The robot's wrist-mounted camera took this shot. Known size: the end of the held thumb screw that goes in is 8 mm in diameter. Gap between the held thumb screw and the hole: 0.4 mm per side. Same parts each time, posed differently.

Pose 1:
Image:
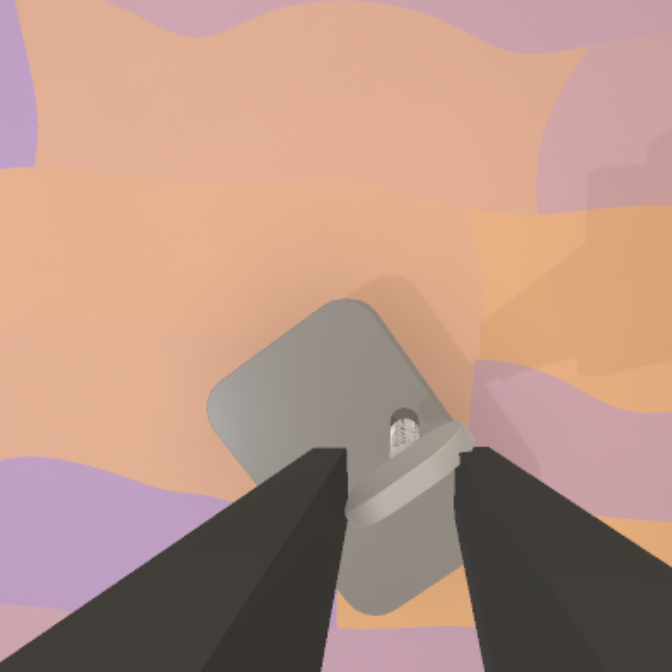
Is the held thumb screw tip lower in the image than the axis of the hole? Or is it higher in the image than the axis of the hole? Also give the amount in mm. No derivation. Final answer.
0 mm
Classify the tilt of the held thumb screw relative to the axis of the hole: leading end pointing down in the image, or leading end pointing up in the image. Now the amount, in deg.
0.0°
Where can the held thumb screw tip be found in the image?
(405, 431)

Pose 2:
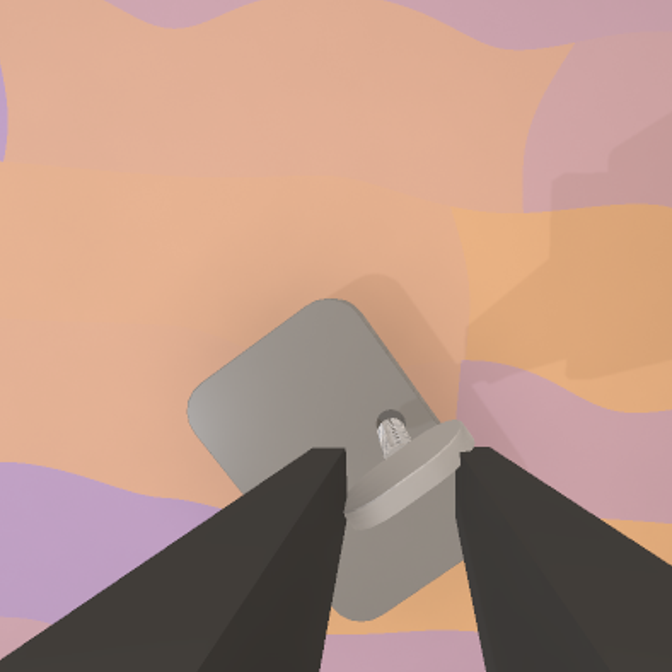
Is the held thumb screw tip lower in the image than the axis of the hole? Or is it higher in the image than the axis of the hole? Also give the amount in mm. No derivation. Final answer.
0 mm
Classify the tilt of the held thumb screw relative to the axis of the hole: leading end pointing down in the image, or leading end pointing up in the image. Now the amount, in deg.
up, 0.1°
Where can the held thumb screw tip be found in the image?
(391, 431)

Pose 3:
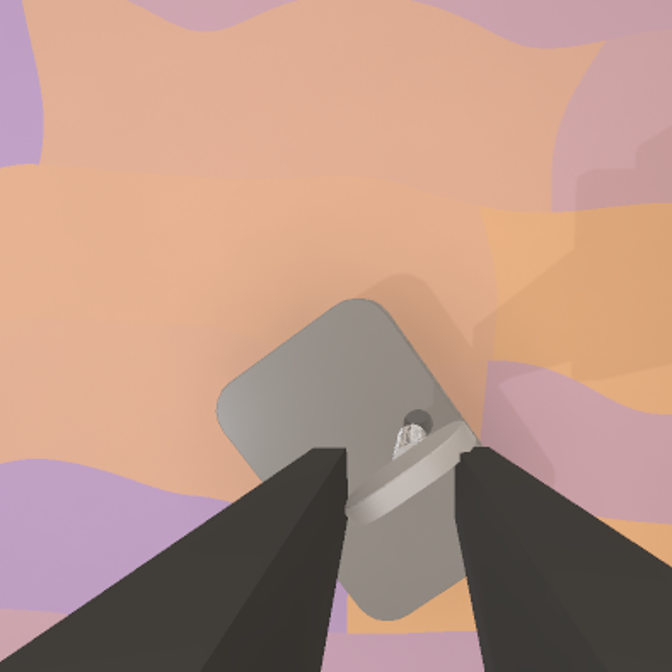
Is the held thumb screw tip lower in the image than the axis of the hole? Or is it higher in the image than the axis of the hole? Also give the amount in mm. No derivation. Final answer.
lower, 2 mm
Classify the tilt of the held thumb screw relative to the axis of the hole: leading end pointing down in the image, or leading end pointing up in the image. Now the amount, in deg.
down, 2.4°
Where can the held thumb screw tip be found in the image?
(412, 437)

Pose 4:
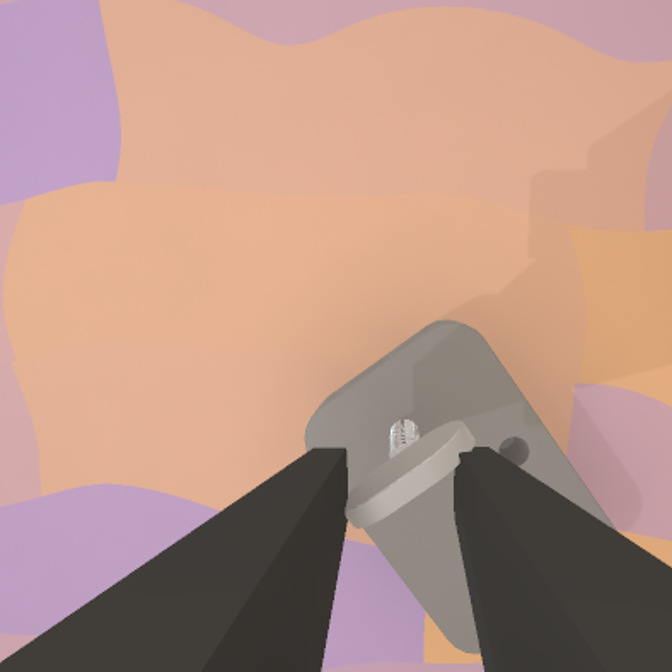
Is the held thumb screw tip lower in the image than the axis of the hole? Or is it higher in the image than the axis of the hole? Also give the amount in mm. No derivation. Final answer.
higher, 6 mm
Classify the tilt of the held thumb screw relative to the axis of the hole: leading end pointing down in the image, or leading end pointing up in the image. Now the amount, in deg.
down, 0.3°
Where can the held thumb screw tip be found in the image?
(404, 432)

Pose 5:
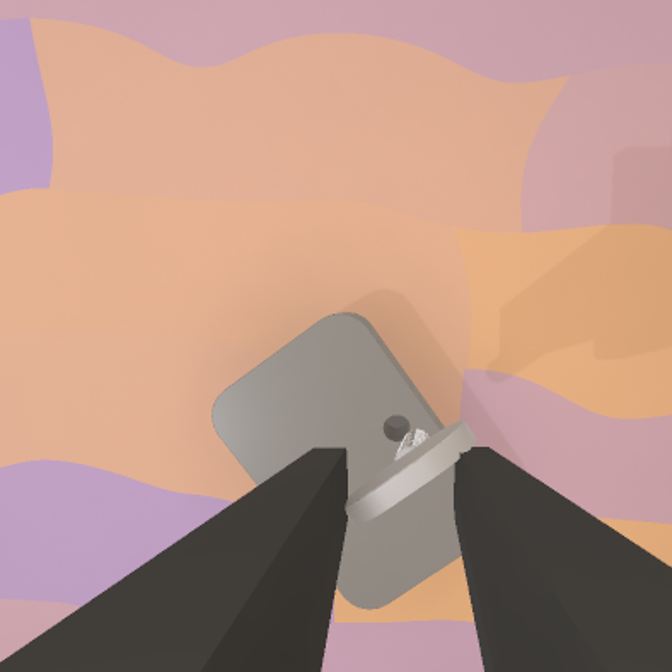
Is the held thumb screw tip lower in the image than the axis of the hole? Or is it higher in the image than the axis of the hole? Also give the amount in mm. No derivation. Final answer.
higher, 1 mm
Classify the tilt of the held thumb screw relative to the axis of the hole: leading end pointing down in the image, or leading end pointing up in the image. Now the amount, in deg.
down, 4.5°
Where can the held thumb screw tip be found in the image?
(417, 442)

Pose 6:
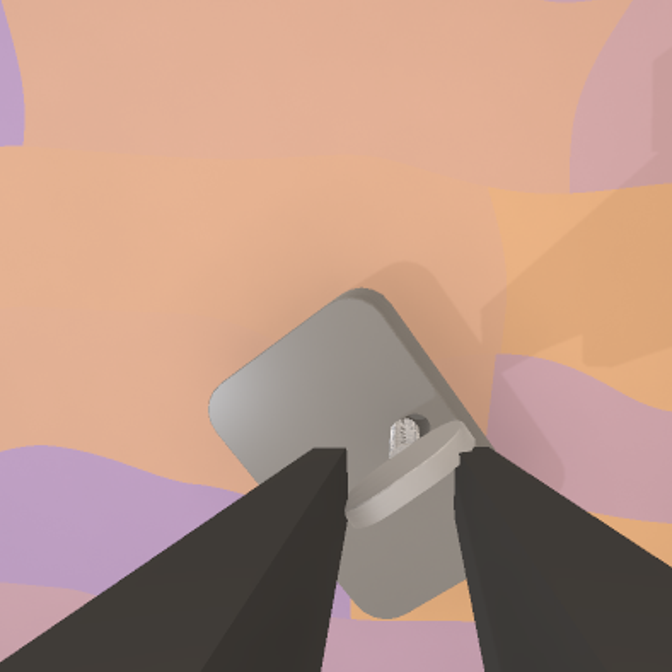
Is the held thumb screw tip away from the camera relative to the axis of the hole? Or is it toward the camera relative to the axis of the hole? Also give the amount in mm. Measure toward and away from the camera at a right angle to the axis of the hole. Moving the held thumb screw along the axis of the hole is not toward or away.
away, 1 mm
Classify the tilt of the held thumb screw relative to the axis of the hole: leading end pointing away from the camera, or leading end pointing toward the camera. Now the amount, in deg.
away, 7.3°
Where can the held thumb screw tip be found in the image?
(405, 431)

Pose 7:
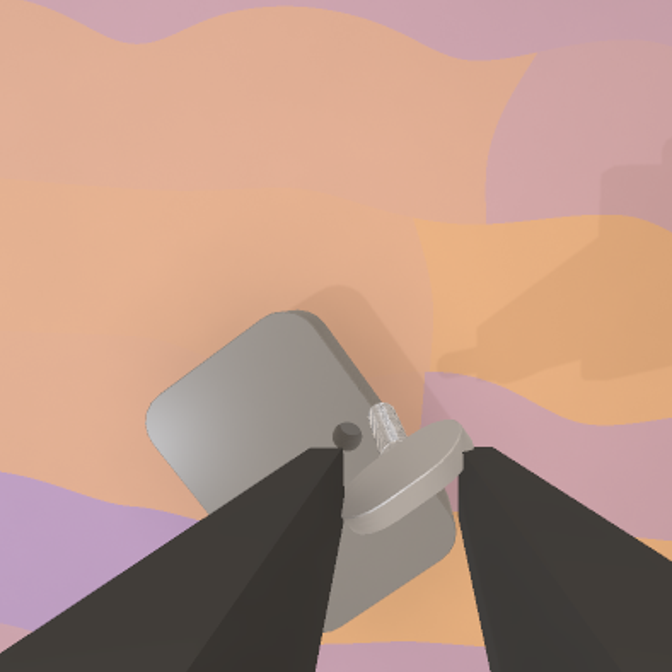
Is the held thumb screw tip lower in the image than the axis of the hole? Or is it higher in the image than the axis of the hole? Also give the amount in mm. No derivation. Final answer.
higher, 8 mm
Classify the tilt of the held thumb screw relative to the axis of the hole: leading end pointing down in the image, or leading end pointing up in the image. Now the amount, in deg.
up, 6.9°
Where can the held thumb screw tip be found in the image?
(382, 415)

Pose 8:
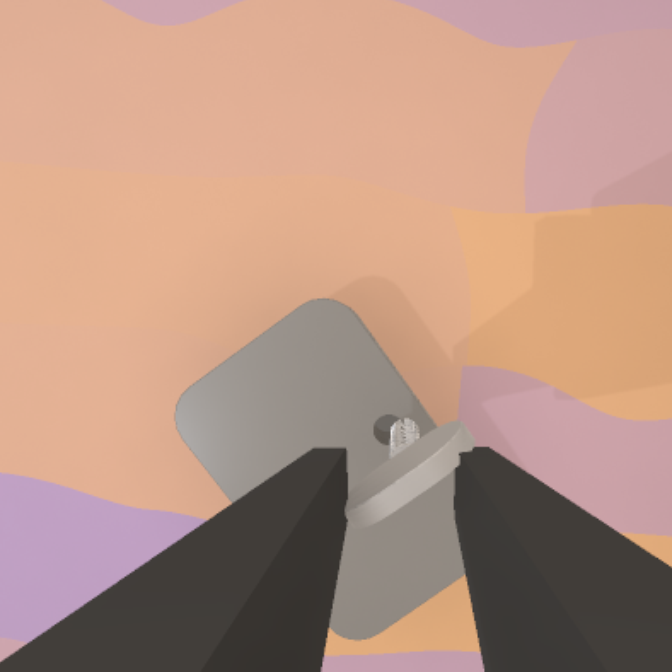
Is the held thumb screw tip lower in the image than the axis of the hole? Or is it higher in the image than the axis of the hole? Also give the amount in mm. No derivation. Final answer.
0 mm
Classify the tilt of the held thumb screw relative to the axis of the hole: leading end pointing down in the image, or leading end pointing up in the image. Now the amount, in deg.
up, 2.1°
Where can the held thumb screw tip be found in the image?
(405, 431)
